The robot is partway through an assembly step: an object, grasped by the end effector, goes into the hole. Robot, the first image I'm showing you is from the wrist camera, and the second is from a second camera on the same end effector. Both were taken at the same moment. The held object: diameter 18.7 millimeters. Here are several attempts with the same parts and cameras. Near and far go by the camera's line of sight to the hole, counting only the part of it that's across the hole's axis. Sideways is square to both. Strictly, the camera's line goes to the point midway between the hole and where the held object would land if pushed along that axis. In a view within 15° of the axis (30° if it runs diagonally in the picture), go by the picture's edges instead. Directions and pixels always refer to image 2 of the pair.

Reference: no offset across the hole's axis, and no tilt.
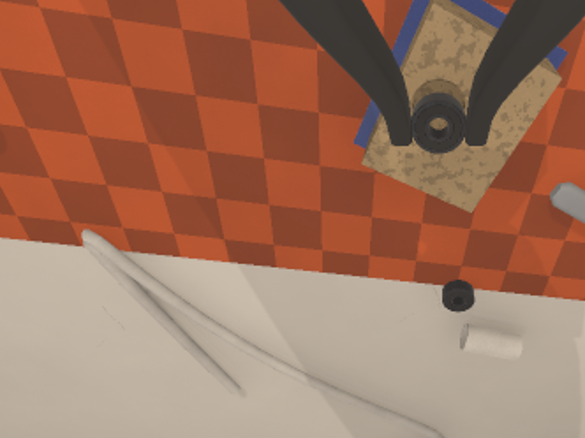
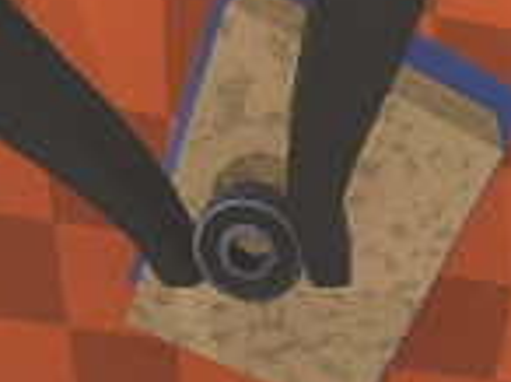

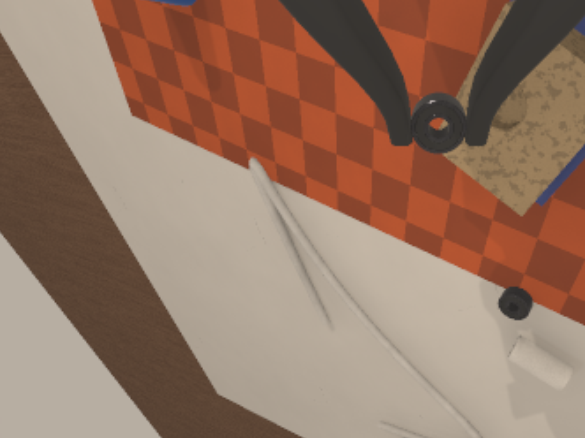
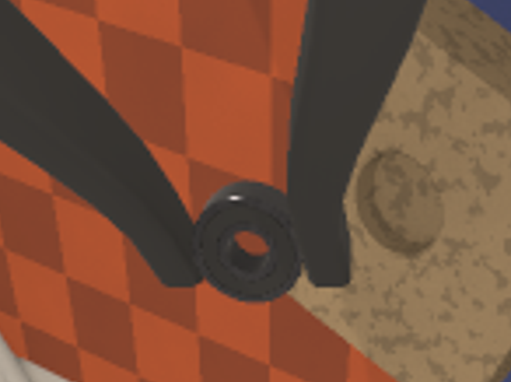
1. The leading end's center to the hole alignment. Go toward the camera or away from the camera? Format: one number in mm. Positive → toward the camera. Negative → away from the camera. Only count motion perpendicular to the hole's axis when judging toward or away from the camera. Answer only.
10.3
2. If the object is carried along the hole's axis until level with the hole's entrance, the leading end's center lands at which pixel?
(339, 191)

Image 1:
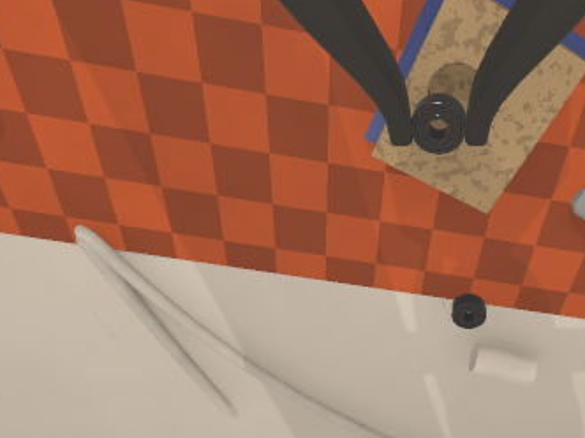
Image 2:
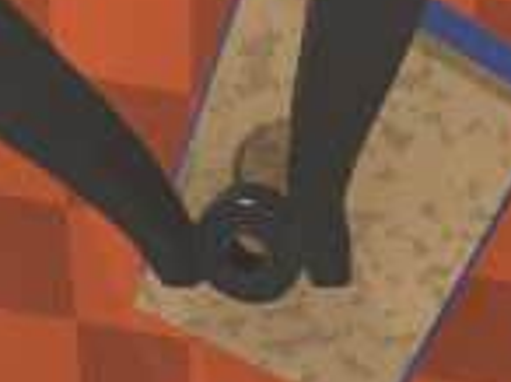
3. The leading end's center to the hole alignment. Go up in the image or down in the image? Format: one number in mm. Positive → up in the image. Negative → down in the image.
7.6
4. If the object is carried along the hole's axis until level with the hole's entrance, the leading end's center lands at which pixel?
(260, 230)

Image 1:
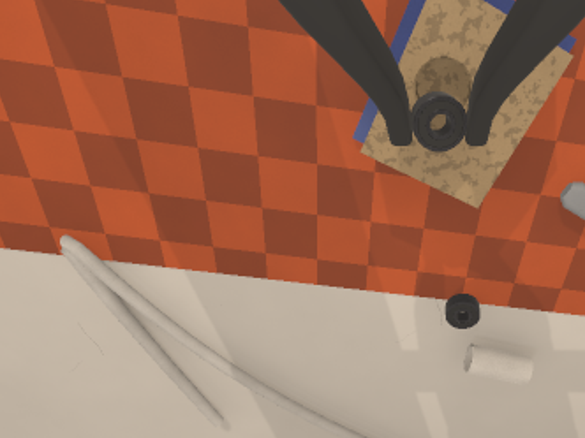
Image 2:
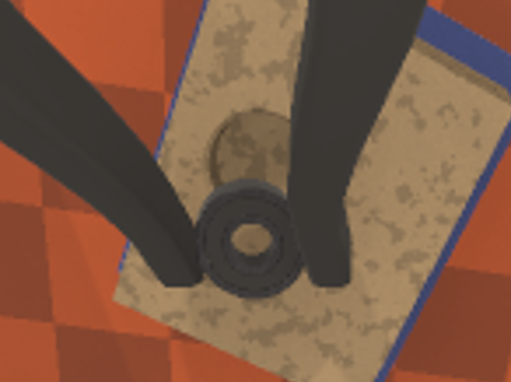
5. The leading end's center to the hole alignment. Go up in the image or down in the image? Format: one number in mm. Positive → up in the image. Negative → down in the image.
9.2
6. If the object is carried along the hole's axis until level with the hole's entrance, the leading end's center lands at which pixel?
(255, 227)
